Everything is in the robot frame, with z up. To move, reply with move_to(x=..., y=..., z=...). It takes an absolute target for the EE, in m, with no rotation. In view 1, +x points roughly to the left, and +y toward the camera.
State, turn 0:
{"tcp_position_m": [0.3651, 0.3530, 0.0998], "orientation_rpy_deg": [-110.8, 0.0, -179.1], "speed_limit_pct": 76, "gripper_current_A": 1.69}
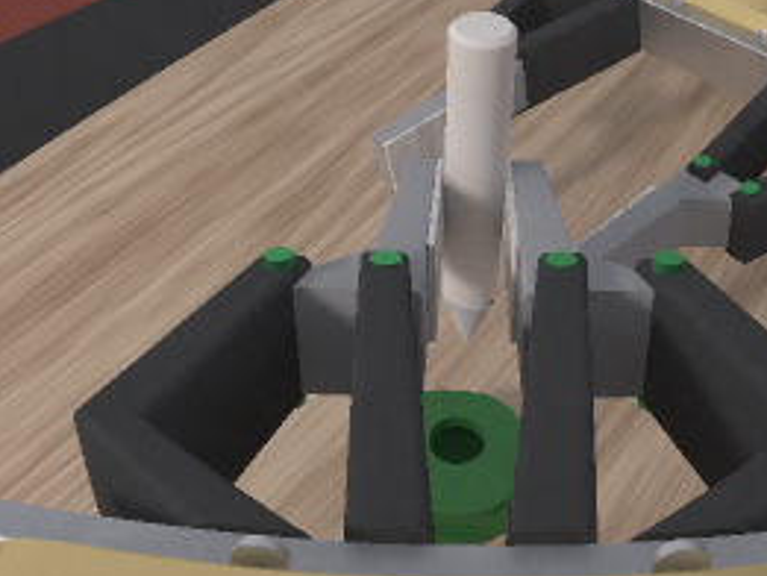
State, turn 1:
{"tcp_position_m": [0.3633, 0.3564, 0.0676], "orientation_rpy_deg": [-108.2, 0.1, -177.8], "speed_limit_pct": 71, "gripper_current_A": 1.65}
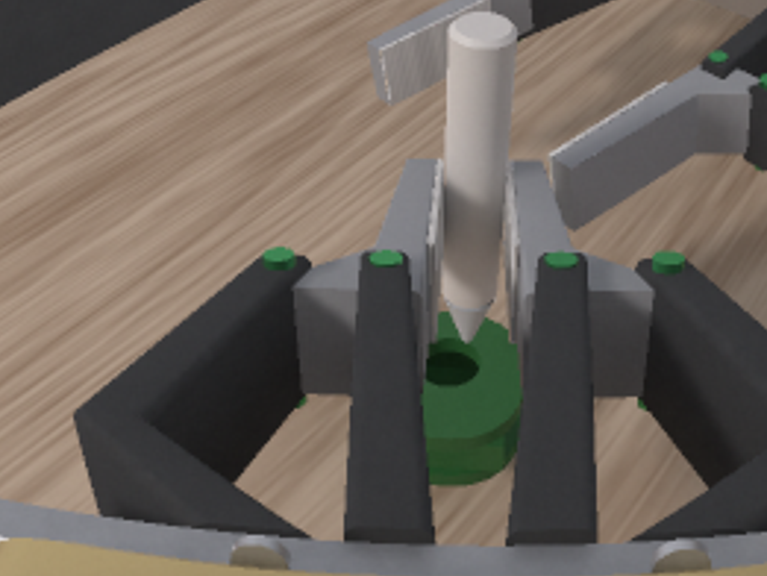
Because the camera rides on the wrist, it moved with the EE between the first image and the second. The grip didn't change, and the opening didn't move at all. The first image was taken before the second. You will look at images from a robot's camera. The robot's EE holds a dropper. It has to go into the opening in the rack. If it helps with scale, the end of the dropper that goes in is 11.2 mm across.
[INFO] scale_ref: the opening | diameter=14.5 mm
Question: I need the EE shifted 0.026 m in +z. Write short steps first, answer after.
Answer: Now at [0.3633, 0.3564, 0.0676]
Move by [0.0000, 0.0000, 0.0260]
x: 0.3633 + 0.0000 = 0.3633
y: 0.3564 + 0.0000 = 0.3564
z: 0.0676 + 0.0260 = 0.0936
So: move_to(x=0.3633, y=0.3564, z=0.0936)
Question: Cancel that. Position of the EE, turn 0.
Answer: [0.3651, 0.3530, 0.0998]
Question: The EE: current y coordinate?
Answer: 0.3564
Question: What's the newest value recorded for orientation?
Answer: [-108.2, 0.1, -177.8]
